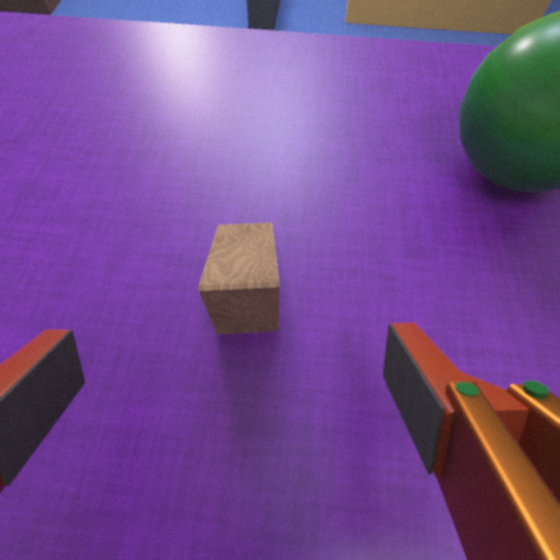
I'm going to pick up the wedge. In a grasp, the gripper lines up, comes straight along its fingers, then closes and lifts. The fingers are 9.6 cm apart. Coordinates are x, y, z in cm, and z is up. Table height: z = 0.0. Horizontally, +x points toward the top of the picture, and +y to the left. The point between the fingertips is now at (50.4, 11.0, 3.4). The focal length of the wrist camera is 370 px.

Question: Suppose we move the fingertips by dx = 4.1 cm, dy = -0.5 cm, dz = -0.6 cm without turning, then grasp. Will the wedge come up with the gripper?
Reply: Yes.
